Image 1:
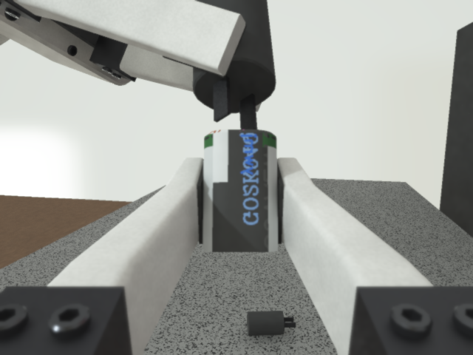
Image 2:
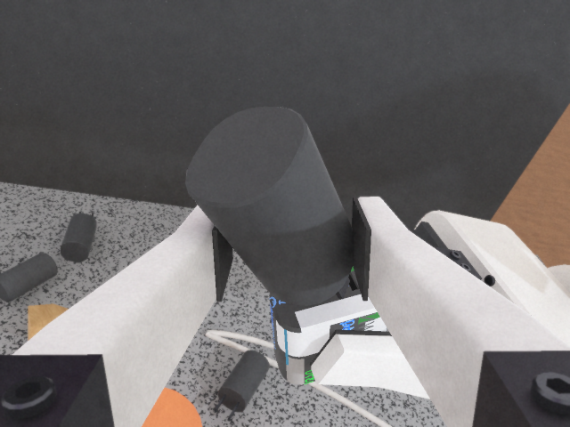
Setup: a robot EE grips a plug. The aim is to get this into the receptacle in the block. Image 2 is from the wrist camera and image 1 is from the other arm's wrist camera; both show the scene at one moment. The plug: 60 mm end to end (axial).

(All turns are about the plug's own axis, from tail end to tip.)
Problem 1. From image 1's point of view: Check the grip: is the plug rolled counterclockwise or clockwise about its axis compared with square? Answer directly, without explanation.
Counterclockwise
